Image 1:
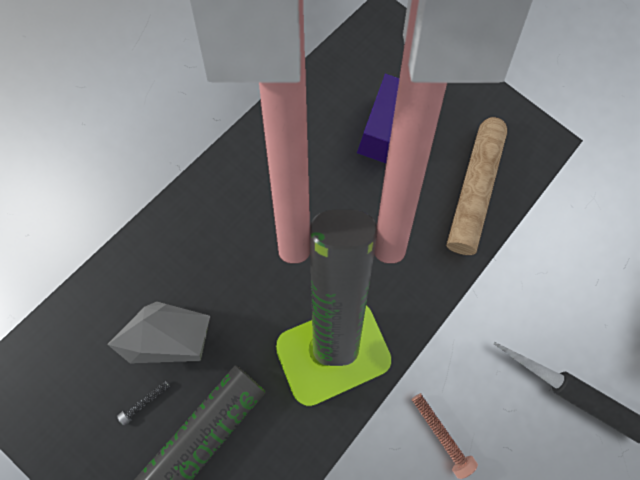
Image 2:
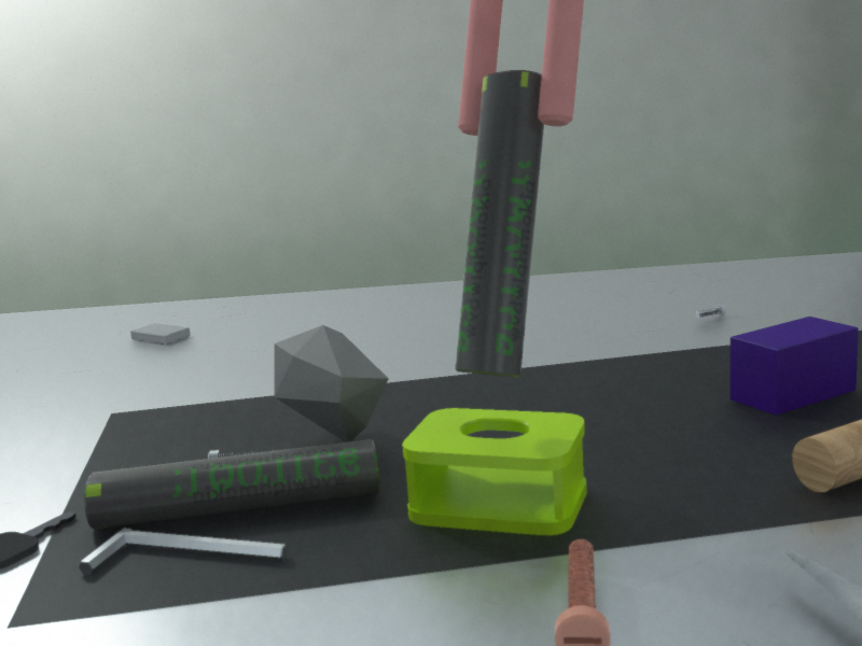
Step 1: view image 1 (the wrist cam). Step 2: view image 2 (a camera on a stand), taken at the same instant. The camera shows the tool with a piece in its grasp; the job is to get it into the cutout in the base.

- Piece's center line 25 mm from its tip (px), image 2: (493, 306)
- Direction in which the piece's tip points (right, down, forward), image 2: [-0.10, 0.99, -0.05]

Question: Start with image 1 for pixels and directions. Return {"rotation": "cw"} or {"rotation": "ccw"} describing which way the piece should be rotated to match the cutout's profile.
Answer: {"rotation": "ccw"}

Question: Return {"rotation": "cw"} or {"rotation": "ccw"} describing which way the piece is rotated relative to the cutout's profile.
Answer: {"rotation": "cw"}
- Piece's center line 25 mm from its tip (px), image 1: (337, 329)
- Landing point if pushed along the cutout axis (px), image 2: (490, 430)
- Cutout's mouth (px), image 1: (330, 347)
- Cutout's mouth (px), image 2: (495, 428)
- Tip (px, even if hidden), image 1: (335, 350)
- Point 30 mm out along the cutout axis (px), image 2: (490, 350)
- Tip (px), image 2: (487, 374)
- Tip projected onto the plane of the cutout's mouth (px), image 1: (331, 352)

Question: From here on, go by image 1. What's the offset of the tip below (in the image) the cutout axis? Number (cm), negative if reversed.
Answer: 0.3
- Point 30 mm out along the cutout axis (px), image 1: (336, 343)

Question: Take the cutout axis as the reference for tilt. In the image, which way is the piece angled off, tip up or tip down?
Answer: Tip down

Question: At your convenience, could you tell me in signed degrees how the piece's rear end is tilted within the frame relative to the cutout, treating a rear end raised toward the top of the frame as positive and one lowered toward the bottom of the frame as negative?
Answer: +20°

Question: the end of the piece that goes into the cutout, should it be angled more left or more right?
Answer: left

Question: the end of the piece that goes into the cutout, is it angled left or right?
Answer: right

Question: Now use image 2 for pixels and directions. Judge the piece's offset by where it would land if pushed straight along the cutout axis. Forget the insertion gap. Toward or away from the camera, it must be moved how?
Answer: Away from the camera

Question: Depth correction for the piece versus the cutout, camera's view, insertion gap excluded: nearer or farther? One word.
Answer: farther
